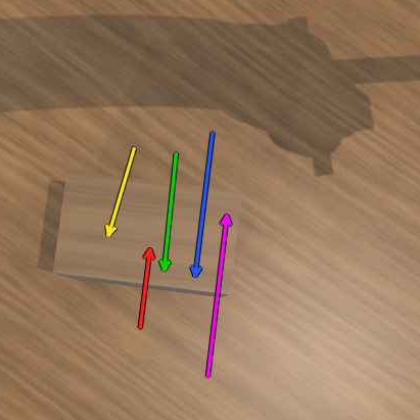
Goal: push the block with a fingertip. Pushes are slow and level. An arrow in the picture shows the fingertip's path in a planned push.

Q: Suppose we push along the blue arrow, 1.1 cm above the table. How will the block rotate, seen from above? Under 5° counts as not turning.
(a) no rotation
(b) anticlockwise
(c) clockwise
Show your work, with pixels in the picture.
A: The push goes from (212, 133) to (195, 275).
In the picture, it goes mostly down.
The center of mass is at (149, 239). Projected to the push's height, it's at (150, 243).
The push's line passes right of the center of mass.
Pushing down, right of the center of mass, turns it clockwise.
Answer: c
